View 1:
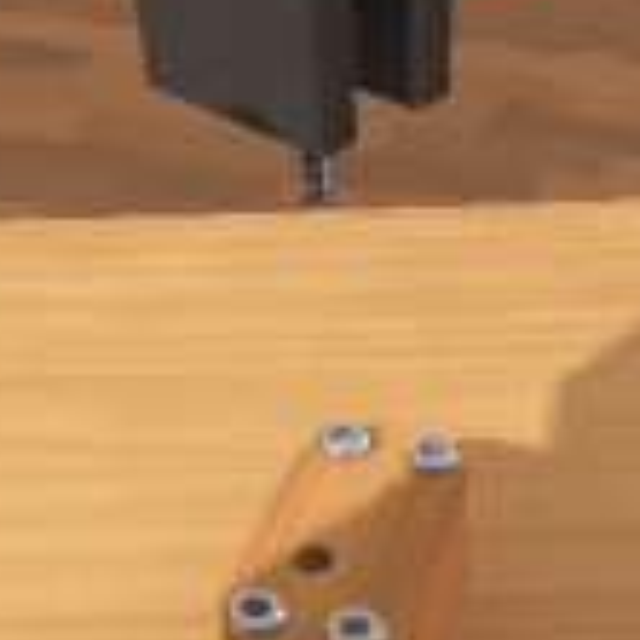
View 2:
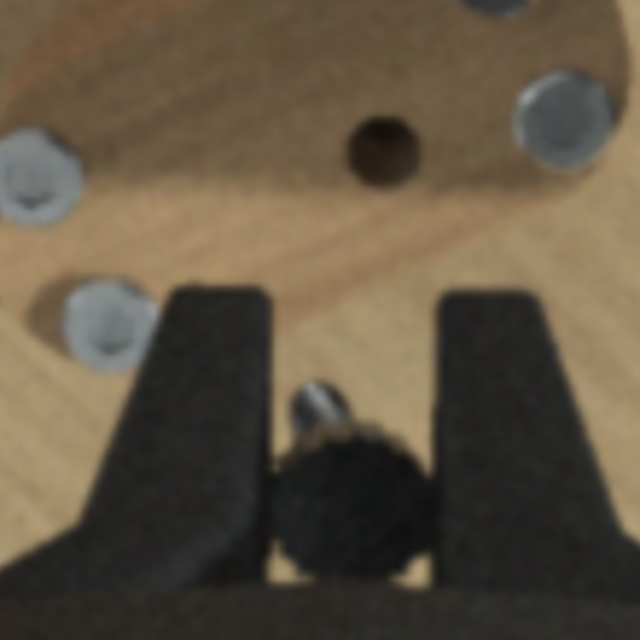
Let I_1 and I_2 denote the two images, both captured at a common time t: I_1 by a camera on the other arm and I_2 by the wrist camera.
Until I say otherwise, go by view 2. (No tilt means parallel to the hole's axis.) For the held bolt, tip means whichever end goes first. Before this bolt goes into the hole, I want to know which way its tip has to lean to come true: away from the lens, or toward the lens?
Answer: Toward the lens
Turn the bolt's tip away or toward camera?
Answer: toward
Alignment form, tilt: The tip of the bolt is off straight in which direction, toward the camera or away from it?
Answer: The tip is off straight by 5° away from the camera.
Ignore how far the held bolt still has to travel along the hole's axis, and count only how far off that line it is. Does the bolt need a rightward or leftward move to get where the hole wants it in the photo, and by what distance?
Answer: Rightward, 3.2 mm
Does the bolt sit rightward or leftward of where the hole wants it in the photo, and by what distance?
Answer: Leftward, 3.2 mm
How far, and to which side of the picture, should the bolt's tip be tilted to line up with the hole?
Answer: 6° to the right
